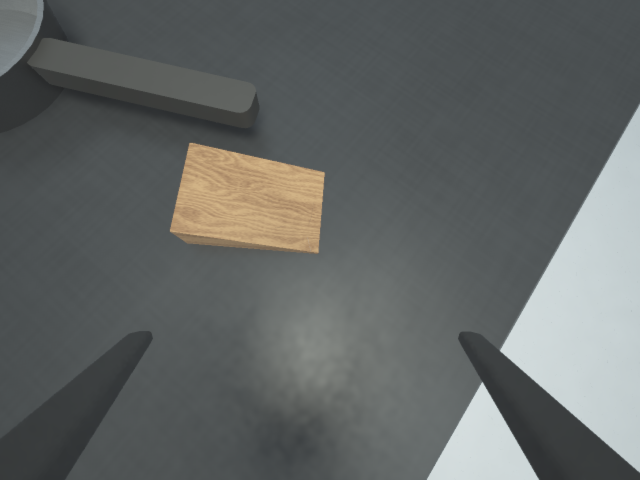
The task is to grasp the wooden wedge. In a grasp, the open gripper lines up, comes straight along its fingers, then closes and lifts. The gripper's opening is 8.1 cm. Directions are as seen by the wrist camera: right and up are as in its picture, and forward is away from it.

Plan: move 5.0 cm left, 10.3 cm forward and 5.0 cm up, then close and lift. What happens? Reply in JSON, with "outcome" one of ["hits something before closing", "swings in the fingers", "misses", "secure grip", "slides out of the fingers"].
{"outcome": "hits something before closing"}
